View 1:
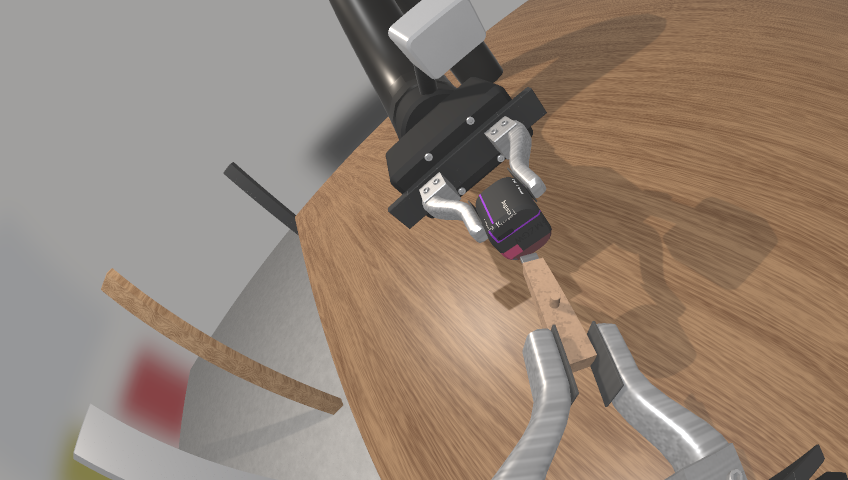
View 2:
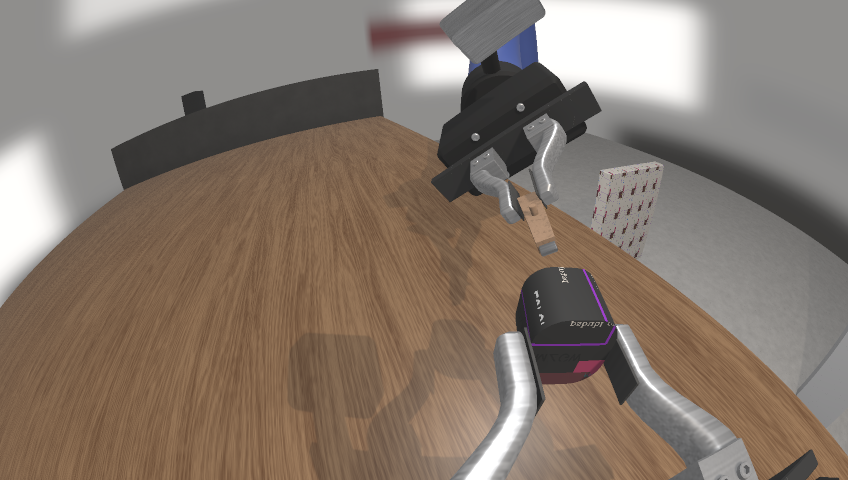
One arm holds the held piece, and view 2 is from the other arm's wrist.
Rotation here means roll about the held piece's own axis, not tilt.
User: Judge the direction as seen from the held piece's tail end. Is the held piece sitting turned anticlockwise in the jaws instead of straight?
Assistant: Yes

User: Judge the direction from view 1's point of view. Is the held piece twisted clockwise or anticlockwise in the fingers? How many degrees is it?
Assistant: 11.9 deg anticlockwise

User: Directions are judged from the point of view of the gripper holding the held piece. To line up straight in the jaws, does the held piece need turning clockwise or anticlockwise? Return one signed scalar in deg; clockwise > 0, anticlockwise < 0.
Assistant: 11.9
